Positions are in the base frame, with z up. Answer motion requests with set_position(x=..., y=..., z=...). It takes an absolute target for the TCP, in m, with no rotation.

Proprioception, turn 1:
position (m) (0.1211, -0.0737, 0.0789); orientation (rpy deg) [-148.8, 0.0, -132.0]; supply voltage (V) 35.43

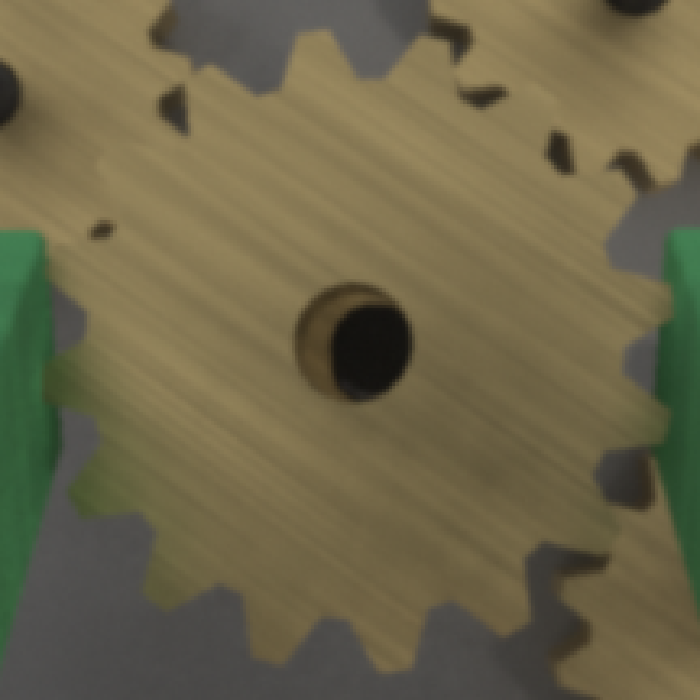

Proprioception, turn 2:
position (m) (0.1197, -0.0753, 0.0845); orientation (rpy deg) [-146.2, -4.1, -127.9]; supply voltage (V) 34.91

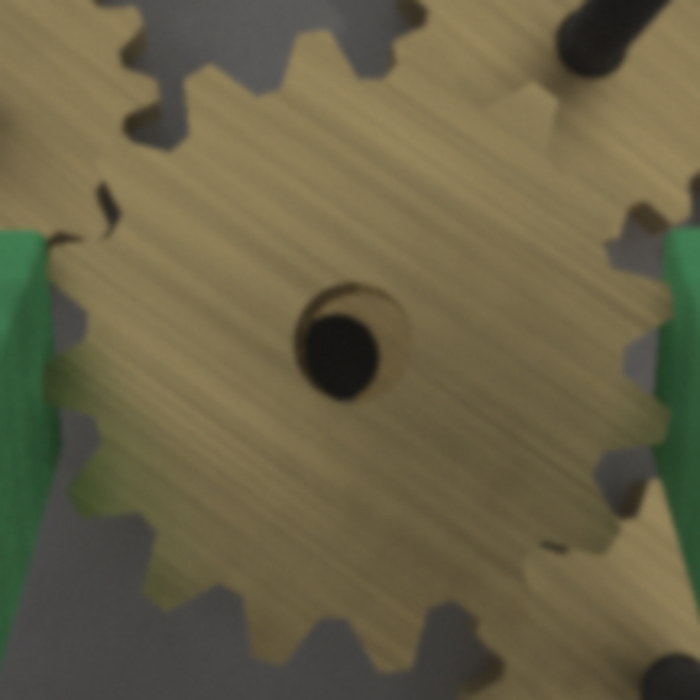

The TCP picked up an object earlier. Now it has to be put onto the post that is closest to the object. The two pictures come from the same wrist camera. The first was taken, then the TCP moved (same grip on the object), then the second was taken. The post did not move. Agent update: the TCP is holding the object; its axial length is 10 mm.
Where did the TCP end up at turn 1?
(0.1211, -0.0737, 0.0789)
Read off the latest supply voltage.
34.91 V
